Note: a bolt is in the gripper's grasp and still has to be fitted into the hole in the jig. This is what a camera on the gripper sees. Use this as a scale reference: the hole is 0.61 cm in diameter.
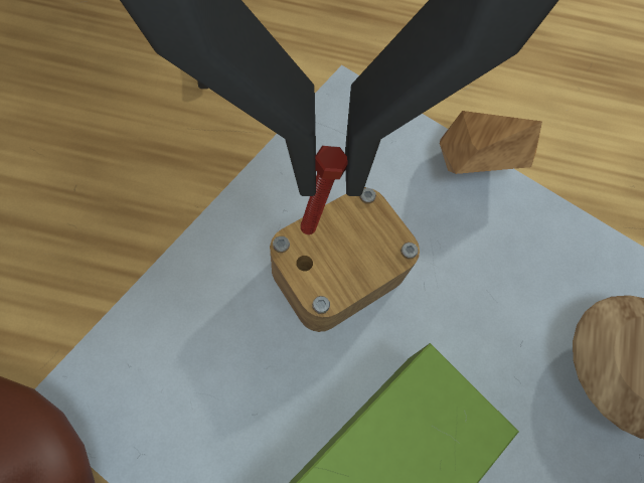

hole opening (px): [304, 263]
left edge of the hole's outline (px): [296, 262]
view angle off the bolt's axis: 32 degrees
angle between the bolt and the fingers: 15 degrees
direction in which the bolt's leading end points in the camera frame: [-0.20, 0.48, 0.85]
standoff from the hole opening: 30.4 mm
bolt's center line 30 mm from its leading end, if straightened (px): [312, 177]
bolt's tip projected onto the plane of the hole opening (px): [304, 263]
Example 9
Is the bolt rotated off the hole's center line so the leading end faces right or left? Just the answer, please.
left
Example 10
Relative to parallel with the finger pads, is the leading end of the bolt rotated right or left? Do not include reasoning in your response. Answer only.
left
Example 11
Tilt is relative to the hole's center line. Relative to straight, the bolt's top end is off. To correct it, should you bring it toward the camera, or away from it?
toward
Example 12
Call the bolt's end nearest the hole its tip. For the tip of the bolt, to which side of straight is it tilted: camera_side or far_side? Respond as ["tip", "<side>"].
["tip", "camera_side"]
